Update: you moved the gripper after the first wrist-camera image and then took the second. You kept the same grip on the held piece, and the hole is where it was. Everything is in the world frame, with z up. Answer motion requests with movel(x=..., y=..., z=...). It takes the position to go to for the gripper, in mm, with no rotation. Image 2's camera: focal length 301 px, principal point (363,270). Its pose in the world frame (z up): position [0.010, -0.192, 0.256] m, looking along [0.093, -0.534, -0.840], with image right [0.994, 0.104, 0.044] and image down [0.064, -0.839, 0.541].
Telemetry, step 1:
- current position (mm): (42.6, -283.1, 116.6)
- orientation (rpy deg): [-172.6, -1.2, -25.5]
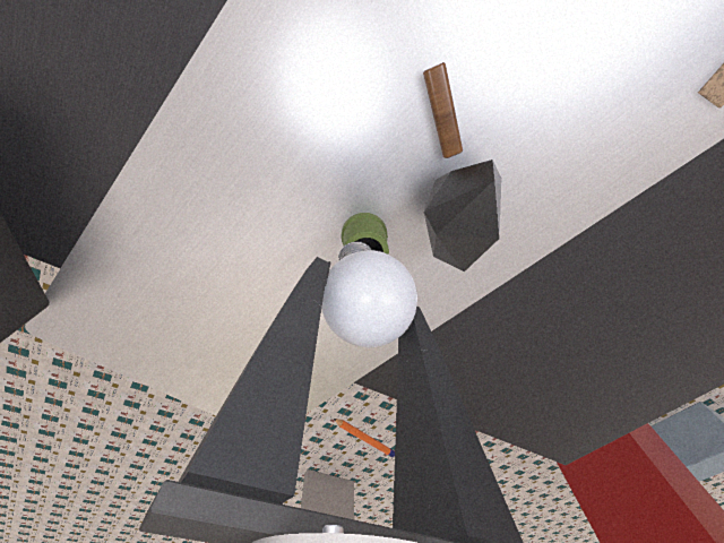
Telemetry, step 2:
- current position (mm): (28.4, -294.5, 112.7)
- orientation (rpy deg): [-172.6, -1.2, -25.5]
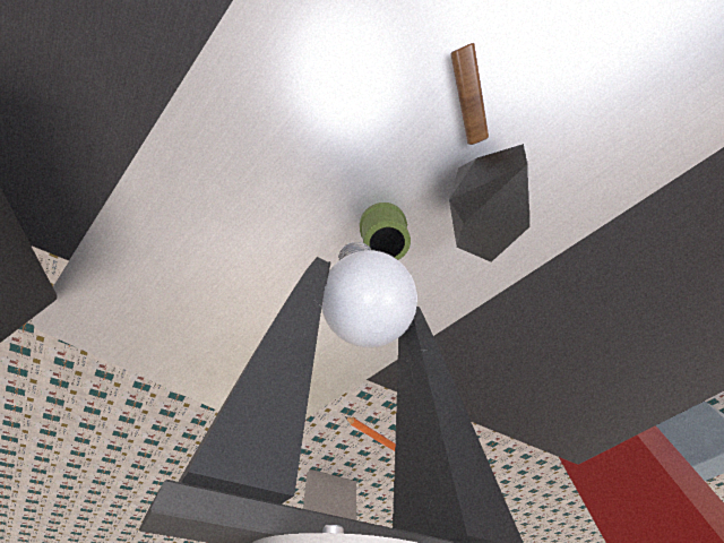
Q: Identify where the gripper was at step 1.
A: (42.6, -283.1, 116.6)
